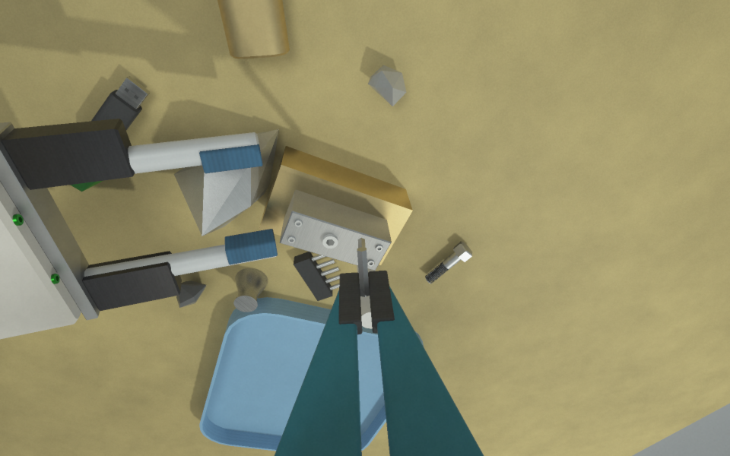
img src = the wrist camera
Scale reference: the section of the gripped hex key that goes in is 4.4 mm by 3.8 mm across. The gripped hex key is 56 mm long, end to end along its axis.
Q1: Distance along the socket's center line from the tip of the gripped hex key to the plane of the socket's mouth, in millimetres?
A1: 4.6 mm
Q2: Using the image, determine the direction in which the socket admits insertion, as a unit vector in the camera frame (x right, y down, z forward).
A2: [-0.07, -0.57, 0.82]
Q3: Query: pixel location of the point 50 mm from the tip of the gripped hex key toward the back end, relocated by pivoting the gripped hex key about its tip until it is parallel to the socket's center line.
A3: (368, 308)
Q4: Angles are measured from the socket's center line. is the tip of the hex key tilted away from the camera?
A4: yes
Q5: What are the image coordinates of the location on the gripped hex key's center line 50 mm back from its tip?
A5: (364, 286)
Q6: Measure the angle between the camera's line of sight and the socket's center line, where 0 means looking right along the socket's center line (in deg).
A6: 36.6°
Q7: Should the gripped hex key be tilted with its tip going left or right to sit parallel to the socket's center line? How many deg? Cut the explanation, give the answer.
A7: left, 1.9°
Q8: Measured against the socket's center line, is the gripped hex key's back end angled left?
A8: yes
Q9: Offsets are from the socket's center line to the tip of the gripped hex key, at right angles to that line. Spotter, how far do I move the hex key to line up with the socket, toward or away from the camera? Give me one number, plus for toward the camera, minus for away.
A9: -3.3 mm
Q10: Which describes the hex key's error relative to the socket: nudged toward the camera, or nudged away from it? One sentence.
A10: It's nudged toward the camera.
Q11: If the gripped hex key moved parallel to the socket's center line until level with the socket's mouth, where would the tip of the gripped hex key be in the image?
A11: (360, 236)
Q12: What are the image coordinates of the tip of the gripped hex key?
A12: (361, 241)
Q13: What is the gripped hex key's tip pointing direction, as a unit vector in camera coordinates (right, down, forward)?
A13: [-0.03, -0.35, 0.93]
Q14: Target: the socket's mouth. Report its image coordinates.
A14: (330, 242)
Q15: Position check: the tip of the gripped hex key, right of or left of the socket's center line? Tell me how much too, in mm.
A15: right, 17.3 mm
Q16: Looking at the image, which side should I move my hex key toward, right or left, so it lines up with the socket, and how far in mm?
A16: Left, 17.3 mm
